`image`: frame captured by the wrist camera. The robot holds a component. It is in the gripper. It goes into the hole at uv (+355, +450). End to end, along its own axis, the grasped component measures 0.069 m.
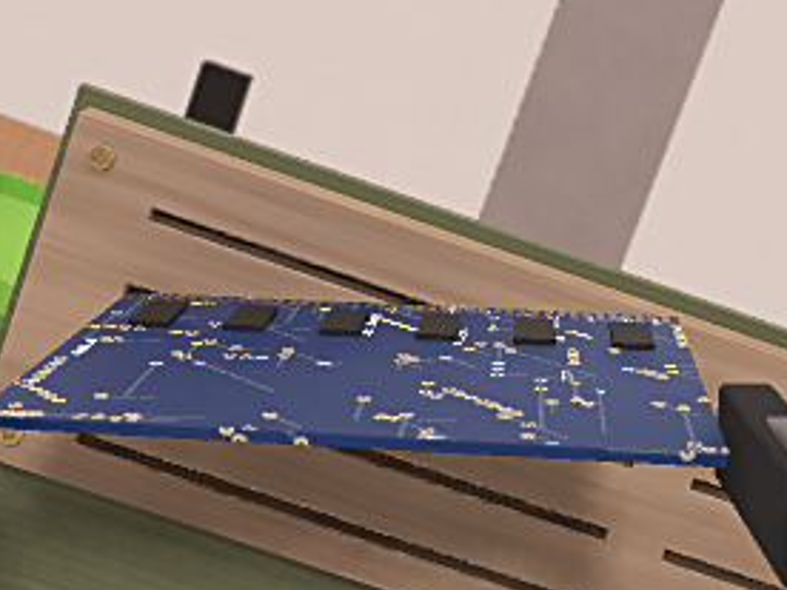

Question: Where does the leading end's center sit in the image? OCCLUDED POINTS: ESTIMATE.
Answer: [398, 308]
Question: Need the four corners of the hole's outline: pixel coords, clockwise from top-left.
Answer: [113, 362], [597, 527], [593, 537], [109, 373]
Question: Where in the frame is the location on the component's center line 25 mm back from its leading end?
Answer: [381, 347]
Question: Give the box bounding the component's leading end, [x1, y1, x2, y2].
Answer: [141, 292, 663, 325]
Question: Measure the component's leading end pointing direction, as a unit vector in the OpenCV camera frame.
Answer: [0.10, -0.14, 0.99]
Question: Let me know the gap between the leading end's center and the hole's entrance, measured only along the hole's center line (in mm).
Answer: 4
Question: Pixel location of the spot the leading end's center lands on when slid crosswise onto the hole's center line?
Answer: [354, 459]
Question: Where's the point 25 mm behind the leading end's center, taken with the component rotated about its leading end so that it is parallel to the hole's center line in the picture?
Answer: [399, 349]
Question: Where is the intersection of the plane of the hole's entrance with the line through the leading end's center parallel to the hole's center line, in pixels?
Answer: [398, 302]
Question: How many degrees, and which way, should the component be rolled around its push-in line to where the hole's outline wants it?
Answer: 18.2° clockwise.
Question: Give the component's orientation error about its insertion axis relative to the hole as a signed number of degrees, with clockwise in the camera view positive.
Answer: -18.2°
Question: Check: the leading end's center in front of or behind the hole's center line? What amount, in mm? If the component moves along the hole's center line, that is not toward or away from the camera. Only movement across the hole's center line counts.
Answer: 25 mm in front
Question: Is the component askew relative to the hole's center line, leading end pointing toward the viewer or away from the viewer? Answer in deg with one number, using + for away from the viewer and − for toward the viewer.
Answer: 0.4
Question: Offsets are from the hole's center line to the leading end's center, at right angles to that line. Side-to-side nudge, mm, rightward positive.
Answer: -6 mm
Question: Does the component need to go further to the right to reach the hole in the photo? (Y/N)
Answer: N
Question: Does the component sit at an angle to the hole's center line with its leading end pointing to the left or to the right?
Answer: right
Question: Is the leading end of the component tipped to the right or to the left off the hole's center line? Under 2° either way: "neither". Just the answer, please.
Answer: right
